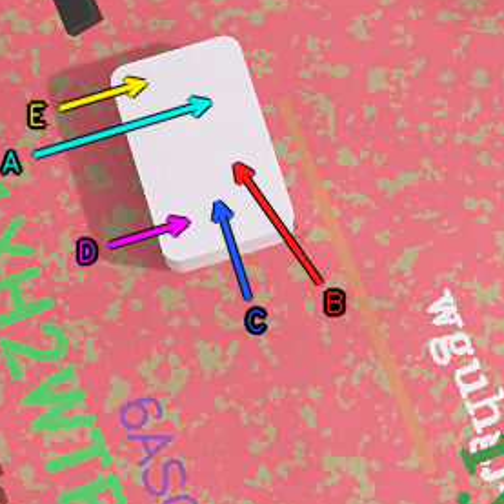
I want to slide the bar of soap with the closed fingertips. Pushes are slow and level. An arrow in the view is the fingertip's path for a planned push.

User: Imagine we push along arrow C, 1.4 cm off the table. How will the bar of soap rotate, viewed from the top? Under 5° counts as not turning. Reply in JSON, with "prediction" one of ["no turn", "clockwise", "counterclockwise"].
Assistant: {"prediction": "no turn"}
